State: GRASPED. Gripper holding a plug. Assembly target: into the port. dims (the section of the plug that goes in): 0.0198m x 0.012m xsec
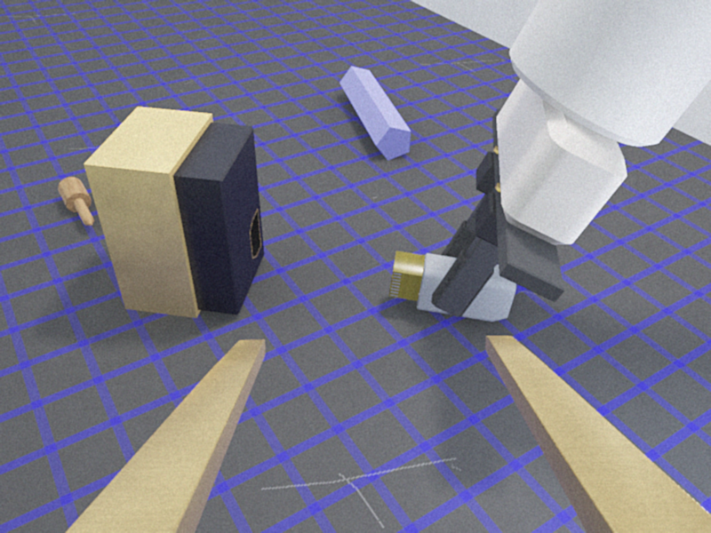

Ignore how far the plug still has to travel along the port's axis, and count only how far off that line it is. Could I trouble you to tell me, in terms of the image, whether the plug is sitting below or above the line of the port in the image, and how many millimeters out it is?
Below, 10.6 mm
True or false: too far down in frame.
True
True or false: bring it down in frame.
False
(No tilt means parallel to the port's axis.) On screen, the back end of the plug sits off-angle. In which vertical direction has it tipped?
Down
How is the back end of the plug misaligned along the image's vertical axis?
Tilted down
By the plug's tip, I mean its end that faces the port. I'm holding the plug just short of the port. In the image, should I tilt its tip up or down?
Down
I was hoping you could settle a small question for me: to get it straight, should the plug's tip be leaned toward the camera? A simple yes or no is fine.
No
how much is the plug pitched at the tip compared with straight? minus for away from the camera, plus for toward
+2°
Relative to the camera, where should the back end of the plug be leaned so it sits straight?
Toward the camera
